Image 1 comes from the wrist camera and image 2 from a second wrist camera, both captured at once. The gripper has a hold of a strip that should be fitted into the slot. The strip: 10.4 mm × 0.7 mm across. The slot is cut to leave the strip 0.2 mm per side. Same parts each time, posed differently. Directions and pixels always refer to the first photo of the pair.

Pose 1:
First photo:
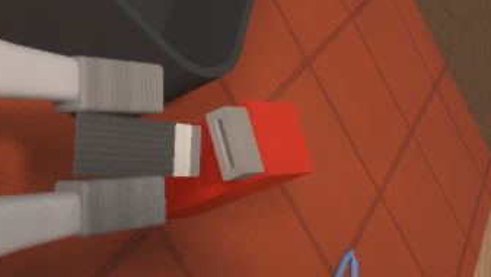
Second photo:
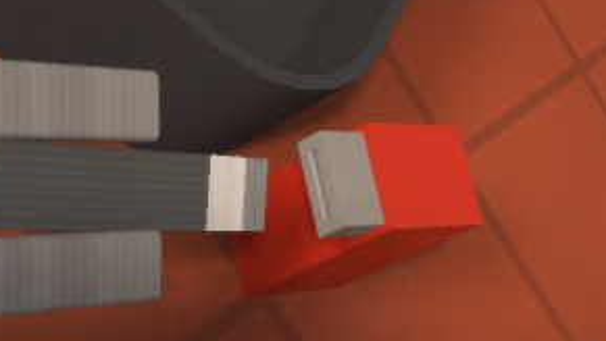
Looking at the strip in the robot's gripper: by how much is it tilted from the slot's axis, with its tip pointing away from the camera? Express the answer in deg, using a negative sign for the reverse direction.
9
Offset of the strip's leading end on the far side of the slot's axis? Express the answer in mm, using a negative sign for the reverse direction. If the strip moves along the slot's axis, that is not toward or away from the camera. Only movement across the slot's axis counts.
-0.8
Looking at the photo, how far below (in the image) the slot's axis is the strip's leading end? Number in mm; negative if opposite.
1.5

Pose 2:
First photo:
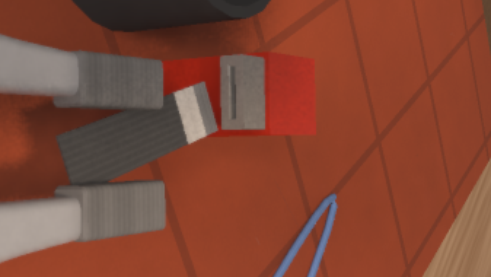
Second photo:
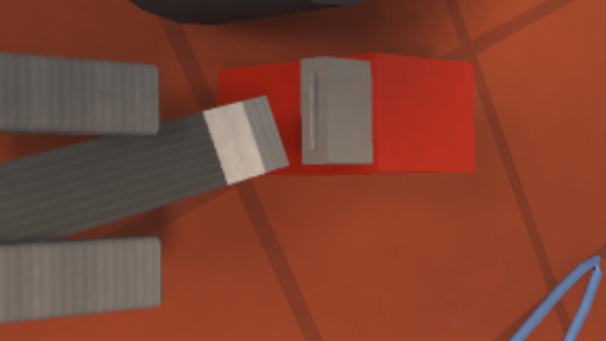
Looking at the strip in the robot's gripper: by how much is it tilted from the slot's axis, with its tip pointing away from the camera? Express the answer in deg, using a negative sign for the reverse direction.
2
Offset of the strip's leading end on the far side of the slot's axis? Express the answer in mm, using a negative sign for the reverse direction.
2.0
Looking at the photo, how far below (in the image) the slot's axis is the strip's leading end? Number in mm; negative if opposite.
3.2

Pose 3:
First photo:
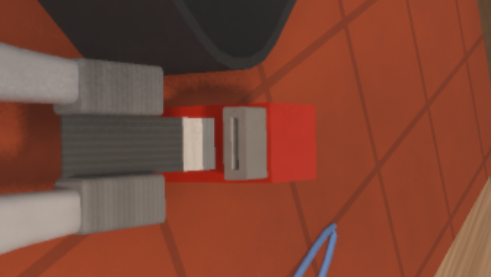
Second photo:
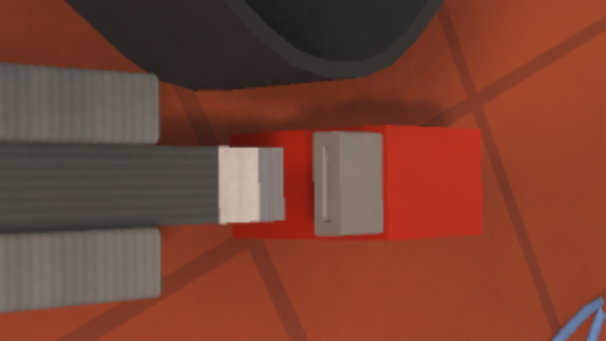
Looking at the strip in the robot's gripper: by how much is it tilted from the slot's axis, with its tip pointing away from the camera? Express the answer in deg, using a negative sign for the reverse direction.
0
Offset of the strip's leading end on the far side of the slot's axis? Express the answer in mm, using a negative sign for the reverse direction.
0.0
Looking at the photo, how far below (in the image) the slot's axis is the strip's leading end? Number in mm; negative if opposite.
0.0

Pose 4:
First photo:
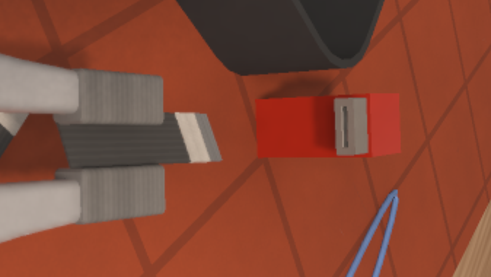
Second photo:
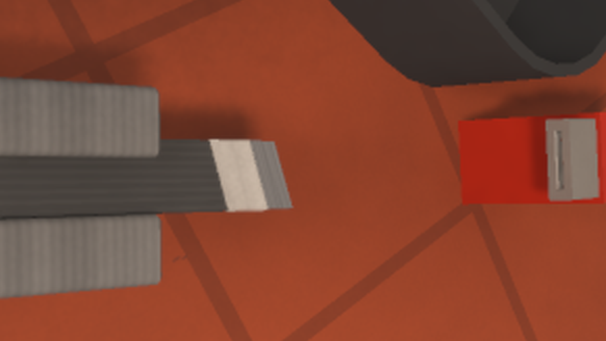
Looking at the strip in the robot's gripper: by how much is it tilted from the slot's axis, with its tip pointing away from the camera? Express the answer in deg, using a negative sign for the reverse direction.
0
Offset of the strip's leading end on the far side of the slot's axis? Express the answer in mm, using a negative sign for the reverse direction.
-2.2
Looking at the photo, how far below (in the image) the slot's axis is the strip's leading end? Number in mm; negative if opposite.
0.2

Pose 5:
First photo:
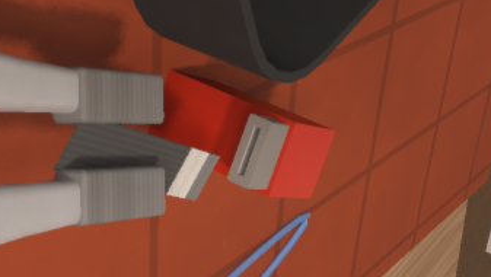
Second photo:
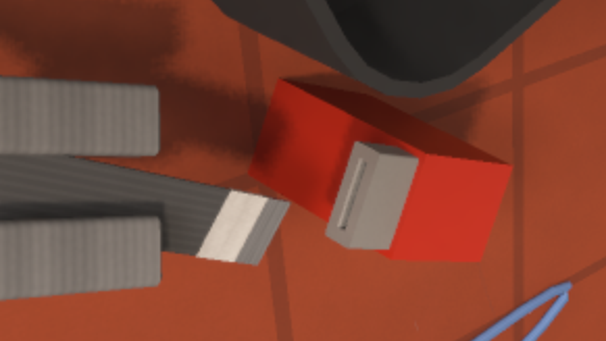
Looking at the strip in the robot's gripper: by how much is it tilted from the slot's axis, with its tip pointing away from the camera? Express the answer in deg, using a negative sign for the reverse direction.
2
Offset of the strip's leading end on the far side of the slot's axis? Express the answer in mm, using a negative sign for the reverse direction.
2.4
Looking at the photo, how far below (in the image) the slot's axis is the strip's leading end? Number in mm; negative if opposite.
6.5
